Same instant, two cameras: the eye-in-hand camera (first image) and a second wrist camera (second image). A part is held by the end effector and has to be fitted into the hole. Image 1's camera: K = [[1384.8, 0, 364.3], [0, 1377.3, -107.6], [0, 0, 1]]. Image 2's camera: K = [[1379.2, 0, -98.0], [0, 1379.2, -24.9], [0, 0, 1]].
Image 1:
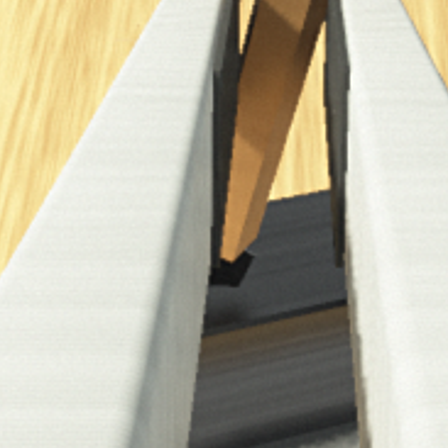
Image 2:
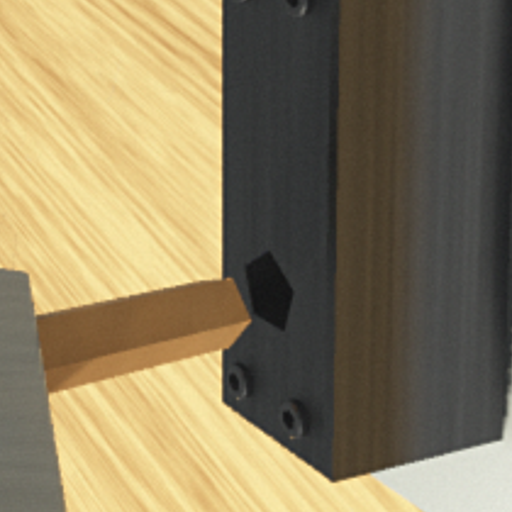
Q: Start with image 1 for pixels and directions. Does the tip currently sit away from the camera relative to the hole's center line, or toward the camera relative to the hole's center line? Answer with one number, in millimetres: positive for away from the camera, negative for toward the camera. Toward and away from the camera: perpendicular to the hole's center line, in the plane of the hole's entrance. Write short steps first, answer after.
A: Image 1: tip at [224, 234], hole at [218, 262]
Image 2: tip at [223, 309], hole at [268, 290]
Let g be the gap along the axis, d the offset away from image 1's camera, and s the offset to the right in image 1
s ≈ 0.8 mm
In image 1 it looks 3.6 mm out along the axis: 0.69 g + 0.73 d = 3.6
In image 2 it looks 1.1 mm across the axis (down is positive): -0.61 d - 0.79 s = 1.1
Solving: g = 8.2 mm, d = -2.8 mm
Answer: -2.8
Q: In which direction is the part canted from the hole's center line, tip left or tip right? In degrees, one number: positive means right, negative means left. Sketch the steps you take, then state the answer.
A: Tip at [224, 234]
30 mm back along its center line: [263, 96]
If it were straight, that would be at [221, 51]
The difference has a component of 39.9 px right
At about 8.66 px/mm, that's 39.9 / 8.66 = 4.6 mm
Its back end leans asin(4.6 / 30) = 9° that way, so its tip points left
Answer: -9
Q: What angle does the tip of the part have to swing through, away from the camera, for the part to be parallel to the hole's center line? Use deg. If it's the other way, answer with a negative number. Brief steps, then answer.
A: Tip at [224, 234]
30 mm back along its center line: [263, 96]
If it were straight, that would be at [221, 51]
The difference has a component of 38.0 px toward the camera
At about 5.47 px/mm, that's 38.0 / 5.47 = 6.9 mm
Its back end leans asin(6.9 / 30) = 13° that way, so its tip points away from the camera
Answer: -13
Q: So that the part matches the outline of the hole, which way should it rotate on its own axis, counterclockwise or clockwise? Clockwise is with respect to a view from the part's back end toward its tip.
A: Counterclockwise
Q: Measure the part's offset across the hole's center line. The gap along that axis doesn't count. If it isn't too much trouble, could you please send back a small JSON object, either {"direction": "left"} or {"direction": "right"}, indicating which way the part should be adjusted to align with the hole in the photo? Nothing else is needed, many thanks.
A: {"direction": "left"}
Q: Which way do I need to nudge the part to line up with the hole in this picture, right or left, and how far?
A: Left, 0.8 mm
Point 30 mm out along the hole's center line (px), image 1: [215, 89]
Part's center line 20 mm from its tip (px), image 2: [93, 339]
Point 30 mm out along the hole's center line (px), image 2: [36, 335]
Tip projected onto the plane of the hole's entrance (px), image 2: [283, 297]
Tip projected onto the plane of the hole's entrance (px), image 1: [224, 278]
